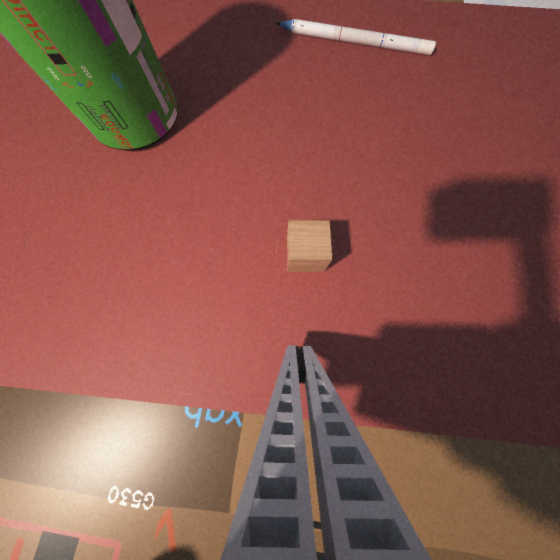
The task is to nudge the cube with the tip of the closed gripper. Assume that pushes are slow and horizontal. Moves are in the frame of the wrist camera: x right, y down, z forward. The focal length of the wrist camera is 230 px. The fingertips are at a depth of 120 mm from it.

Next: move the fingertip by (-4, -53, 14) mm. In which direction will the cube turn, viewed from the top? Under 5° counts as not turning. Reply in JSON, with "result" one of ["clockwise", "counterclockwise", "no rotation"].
{"result": "clockwise"}
